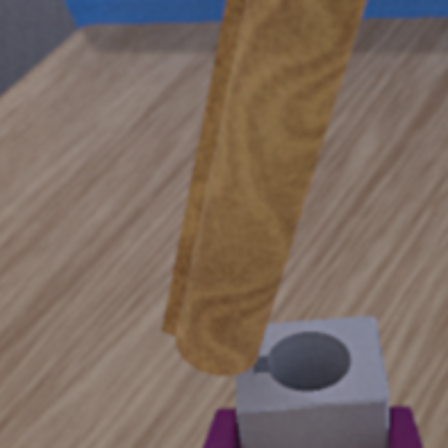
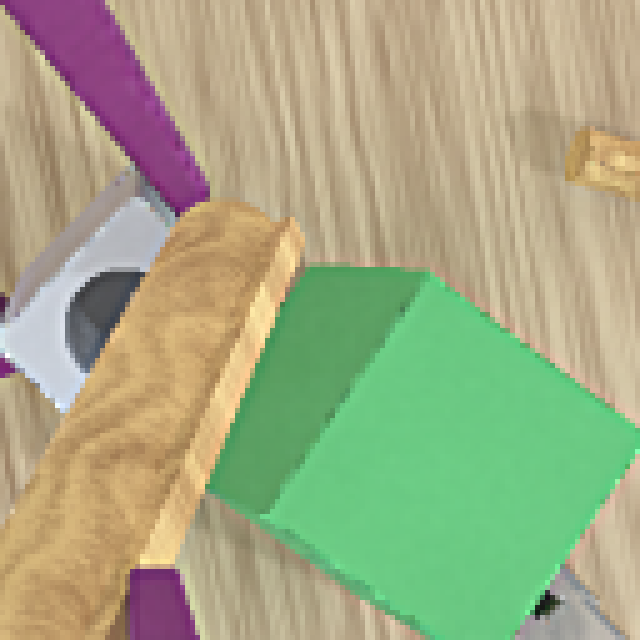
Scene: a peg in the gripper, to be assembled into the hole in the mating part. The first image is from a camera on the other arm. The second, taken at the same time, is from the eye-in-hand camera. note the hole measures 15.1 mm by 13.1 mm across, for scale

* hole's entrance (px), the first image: [309, 360]
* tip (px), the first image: [217, 345]
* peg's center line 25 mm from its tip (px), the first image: [252, 211]
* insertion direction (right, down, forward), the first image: [0.02, 0.68, 0.73]
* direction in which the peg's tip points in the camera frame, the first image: [-0.28, 0.68, 0.68]
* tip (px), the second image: [226, 255]
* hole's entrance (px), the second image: [124, 328]
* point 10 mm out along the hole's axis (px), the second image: [121, 350]
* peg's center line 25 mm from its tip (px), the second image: [176, 358]
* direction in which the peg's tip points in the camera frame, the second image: [0.26, -0.46, 0.85]
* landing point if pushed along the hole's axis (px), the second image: [226, 250]
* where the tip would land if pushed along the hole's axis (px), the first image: [219, 359]
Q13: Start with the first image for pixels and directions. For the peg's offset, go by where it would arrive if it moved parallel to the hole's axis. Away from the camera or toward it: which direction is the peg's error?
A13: Away from the camera.
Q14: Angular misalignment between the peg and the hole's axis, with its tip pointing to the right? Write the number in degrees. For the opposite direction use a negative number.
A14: -17
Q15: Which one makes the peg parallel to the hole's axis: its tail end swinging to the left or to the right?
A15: left
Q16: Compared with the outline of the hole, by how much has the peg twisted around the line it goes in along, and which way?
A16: Clockwise, 20°.
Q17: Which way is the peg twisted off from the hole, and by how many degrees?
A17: Clockwise, 20°
